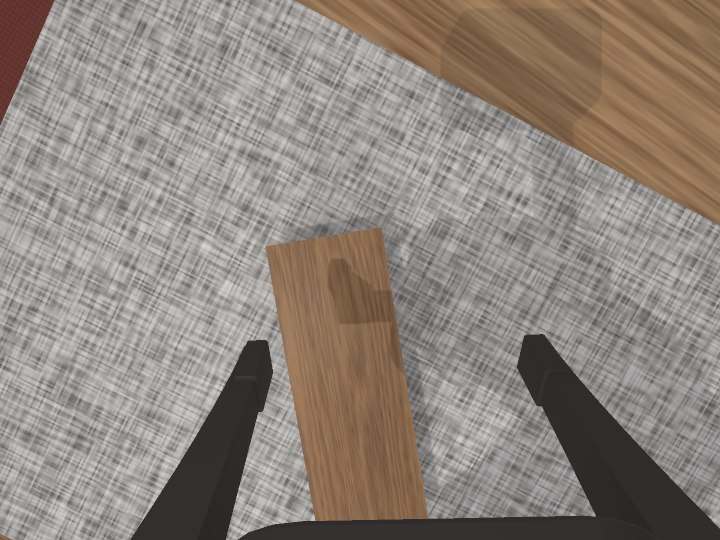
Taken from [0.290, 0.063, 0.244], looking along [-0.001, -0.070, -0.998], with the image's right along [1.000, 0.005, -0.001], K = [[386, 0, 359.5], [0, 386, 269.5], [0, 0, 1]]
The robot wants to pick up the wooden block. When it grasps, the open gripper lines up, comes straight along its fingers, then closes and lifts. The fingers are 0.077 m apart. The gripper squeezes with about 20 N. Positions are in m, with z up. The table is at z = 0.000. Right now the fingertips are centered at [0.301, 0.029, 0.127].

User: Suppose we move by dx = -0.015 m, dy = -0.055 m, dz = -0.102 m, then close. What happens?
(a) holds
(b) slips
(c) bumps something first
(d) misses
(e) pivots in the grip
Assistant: a

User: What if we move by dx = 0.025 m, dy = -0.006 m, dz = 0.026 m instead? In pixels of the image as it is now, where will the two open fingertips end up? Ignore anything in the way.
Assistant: [350, 411] and [666, 405]

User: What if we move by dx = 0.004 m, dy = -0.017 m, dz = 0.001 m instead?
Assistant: [282, 411] and [530, 406]

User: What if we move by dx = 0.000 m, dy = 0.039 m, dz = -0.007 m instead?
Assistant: [274, 230] and [514, 224]

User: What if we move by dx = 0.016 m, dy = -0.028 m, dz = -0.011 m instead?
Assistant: [325, 427] and [549, 423]

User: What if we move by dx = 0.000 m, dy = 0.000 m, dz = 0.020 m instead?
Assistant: [253, 378] and [550, 372]

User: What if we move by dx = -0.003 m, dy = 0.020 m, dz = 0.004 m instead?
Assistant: [256, 293] and [516, 287]

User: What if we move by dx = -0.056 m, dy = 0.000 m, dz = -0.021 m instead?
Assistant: [130, 338] and [341, 334]

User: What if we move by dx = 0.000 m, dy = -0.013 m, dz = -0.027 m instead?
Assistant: [287, 368] and [489, 364]
